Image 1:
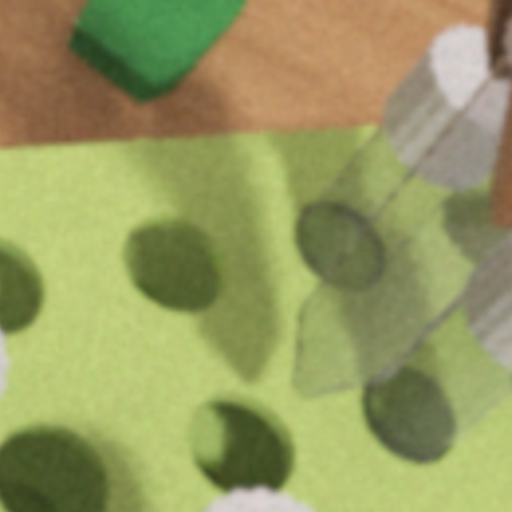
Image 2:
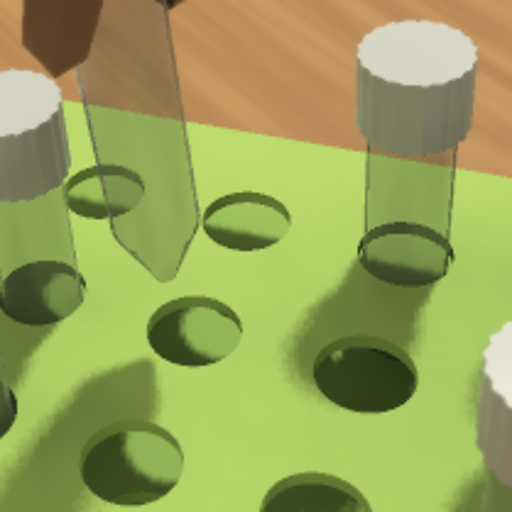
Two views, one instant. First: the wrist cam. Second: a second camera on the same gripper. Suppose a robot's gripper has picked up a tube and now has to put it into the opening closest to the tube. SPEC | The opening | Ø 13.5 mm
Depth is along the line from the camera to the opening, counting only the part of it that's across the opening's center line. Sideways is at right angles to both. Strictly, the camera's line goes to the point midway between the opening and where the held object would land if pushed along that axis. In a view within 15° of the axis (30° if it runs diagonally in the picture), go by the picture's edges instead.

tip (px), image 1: (303, 387)
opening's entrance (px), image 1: (242, 445)
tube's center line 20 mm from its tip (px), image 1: (391, 287)
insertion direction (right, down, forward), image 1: [-0.46, 0.51, 0.73]
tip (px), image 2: (165, 274)
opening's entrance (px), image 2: (193, 330)
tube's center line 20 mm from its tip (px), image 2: (145, 169)
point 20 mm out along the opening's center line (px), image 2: (184, 228)
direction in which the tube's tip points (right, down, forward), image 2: [0.22, 0.76, 0.62]
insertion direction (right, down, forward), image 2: [0.16, 0.79, 0.59]
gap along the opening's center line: 11.6 mm
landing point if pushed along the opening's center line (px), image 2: (171, 331)
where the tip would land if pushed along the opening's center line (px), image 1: (260, 431)

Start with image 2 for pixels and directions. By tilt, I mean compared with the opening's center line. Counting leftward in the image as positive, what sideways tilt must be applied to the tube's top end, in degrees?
-3°

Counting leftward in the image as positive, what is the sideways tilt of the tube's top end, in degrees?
3°

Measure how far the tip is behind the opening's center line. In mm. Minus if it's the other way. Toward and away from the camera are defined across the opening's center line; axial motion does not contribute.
0.0

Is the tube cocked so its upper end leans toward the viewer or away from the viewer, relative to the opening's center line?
toward
